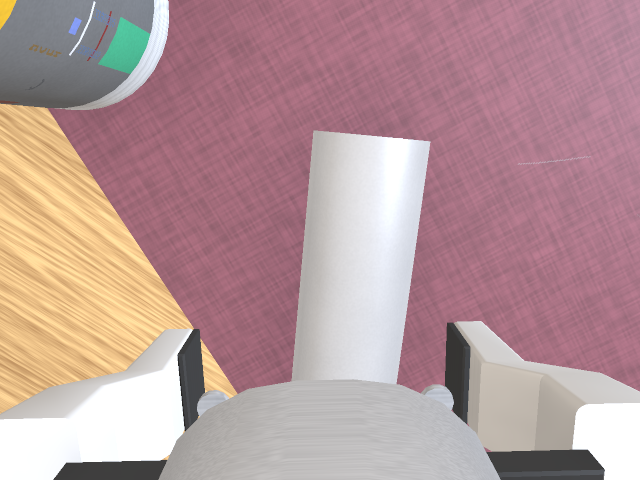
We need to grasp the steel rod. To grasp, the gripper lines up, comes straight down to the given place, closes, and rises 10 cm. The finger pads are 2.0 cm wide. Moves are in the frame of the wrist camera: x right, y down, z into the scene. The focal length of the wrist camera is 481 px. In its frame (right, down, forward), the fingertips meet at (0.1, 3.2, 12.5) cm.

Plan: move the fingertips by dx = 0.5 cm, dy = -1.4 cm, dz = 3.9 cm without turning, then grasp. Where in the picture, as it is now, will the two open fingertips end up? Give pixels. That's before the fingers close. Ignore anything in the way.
(245, 293) and (429, 288)

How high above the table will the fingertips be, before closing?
1.4 cm

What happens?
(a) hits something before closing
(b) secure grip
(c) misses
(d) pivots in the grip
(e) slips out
b

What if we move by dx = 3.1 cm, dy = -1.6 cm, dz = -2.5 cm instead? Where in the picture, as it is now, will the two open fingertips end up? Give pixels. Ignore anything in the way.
(322, 318) and (624, 310)

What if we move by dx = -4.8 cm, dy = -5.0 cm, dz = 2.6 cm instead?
(71, 184) and (271, 179)

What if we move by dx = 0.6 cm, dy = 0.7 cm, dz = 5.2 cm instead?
(253, 348) and (424, 343)

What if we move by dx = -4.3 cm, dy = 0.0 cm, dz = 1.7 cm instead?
(71, 349) and (285, 344)
